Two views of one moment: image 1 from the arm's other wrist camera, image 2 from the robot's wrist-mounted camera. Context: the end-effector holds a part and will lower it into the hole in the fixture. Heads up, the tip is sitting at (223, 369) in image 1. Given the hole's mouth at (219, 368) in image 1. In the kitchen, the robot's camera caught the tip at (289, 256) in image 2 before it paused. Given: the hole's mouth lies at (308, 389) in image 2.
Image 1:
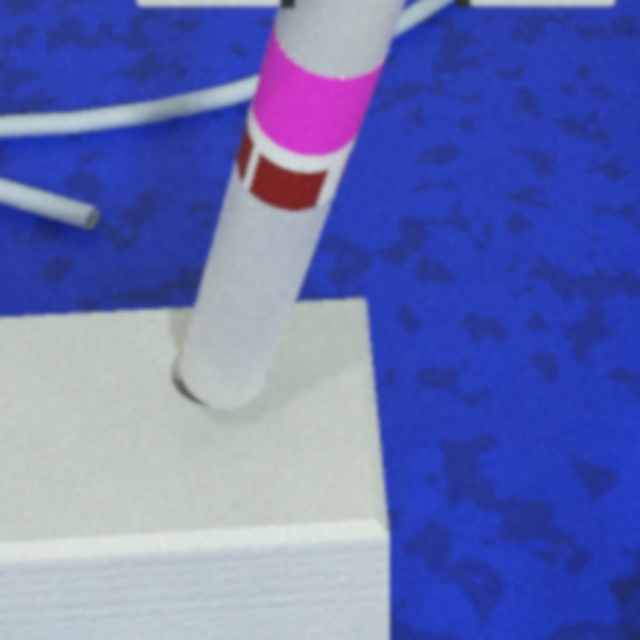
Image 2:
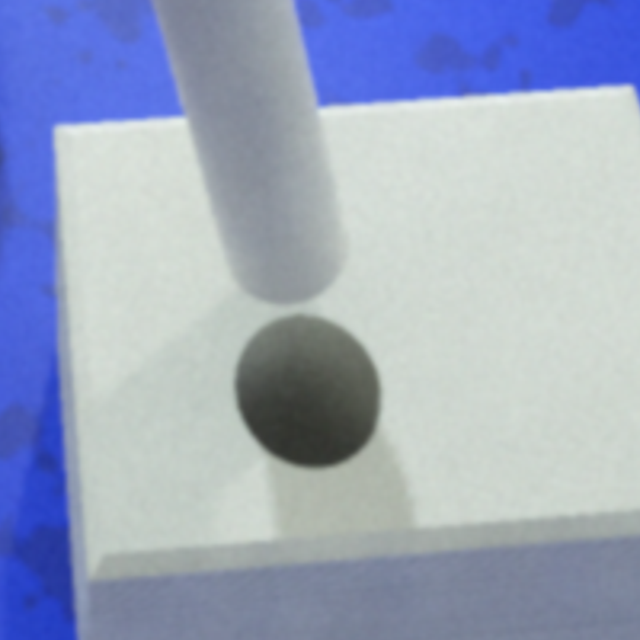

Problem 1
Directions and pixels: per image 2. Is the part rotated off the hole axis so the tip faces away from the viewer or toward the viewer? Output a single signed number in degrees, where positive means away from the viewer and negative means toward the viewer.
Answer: -12
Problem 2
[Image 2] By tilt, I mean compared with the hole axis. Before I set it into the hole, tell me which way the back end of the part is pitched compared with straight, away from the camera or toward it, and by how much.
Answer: Away from the camera by 12°
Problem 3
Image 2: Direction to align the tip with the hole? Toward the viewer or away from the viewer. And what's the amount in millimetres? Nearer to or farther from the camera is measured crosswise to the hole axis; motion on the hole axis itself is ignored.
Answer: 7.7 mm toward
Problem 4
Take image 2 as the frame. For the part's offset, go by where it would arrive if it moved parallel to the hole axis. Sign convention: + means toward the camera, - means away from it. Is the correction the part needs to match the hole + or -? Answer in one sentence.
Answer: The correction is +.
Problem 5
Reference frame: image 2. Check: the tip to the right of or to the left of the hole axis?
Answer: left
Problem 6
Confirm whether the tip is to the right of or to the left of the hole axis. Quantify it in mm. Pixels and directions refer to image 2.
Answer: 3.9 mm left
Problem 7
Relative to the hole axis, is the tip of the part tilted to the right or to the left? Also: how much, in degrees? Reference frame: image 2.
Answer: 17 deg right
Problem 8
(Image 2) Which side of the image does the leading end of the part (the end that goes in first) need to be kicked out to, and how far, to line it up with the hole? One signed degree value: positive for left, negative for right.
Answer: 17°
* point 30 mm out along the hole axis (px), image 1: (208, 199)
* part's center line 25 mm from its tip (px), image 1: (255, 268)
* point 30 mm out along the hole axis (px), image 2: (339, 240)
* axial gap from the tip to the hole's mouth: 8.4 mm
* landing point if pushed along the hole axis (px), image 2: (282, 296)
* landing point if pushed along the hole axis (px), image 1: (226, 415)
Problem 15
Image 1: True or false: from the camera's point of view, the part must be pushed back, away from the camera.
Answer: True
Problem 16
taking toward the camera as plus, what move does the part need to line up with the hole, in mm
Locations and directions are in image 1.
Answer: -8.7 mm
